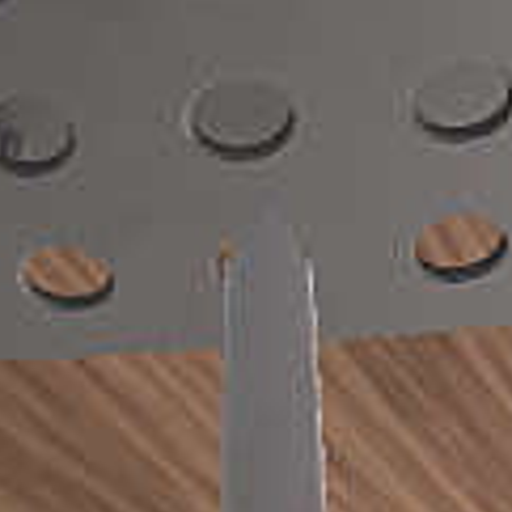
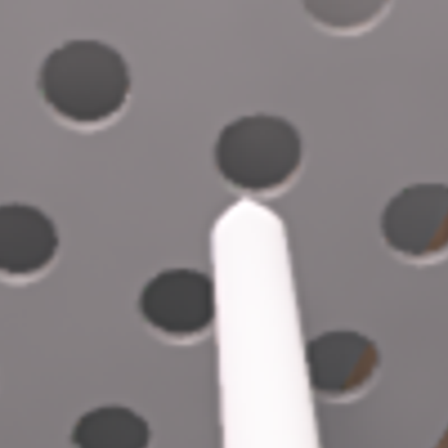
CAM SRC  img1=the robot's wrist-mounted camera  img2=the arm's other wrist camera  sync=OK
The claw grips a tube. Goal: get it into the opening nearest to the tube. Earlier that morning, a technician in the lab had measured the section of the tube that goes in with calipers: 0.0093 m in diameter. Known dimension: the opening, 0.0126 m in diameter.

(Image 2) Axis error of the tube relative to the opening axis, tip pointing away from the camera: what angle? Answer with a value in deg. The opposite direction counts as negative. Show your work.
Tip at (245, 207)
30 mm back along its center line: (259, 333)
If it were straight, that would be at (266, 322)
The difference has a component of 9.2 px further from the camera
At about 7.65 px/mm, that's 9.2 / 7.65 = 1.2 mm
Its tail end leans asin(1.2 / 30) = 2° that way, so its tip points nearer to the camera
=> -2
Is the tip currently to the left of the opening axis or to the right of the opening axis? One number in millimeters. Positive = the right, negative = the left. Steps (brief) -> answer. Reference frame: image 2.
Tip at (245, 207), opening at (259, 157)
Gap along the axis ≈ 17.6 mm
Pushed straight in, it lands at (236, 156)
Its miss has a component of 22.5 px to the left
Scale that way ≈ 6.87 px/mm
Offset = 22.5 / 6.87 = 3.3 mm
=> -3.3
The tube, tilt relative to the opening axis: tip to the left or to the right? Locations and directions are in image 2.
Right
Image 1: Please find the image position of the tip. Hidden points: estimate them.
(266, 217)
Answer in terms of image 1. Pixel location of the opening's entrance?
(239, 121)
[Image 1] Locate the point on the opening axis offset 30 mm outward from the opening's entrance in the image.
(239, 312)
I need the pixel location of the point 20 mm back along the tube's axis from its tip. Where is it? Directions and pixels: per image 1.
(270, 355)
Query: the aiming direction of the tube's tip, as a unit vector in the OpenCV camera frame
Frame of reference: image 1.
[0.00, -0.55, 0.83]
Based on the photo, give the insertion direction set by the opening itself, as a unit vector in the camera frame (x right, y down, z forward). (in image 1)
[0.00, -0.60, 0.80]
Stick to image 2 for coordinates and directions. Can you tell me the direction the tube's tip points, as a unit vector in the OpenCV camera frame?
[0.03, -0.48, 0.88]
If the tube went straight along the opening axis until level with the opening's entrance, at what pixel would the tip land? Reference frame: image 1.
(264, 112)
